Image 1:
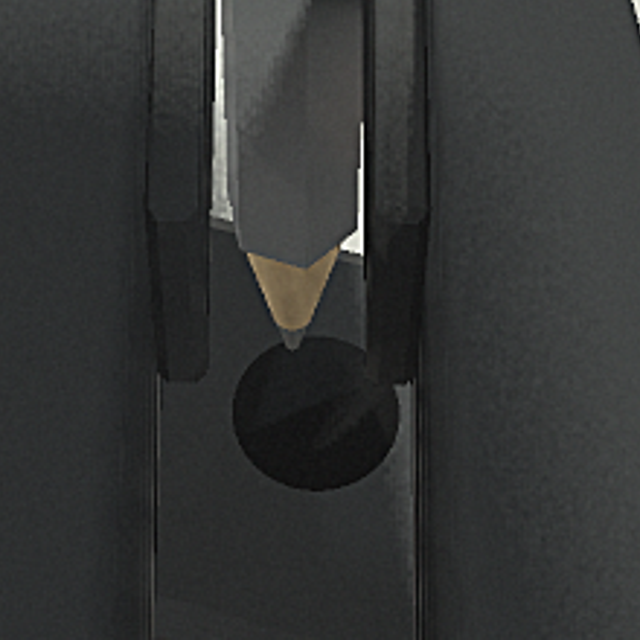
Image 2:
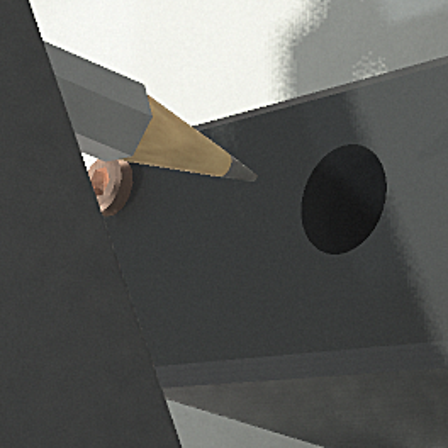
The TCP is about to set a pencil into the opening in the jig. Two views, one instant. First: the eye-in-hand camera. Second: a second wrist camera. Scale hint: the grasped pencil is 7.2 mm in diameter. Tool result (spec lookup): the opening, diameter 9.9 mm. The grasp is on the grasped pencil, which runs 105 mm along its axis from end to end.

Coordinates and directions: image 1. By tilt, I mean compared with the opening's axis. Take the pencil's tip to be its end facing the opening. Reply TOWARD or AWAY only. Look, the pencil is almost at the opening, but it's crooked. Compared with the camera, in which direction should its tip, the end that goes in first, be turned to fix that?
AWAY
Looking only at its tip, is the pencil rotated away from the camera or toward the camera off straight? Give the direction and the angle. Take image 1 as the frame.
Toward the camera, 2.3°
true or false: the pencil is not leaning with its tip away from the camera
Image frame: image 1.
true
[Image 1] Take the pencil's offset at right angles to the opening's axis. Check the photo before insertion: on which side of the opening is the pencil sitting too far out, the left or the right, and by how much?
The left, 1.4 mm
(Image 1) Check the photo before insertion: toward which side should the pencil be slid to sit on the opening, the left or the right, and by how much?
The right, 1.4 mm
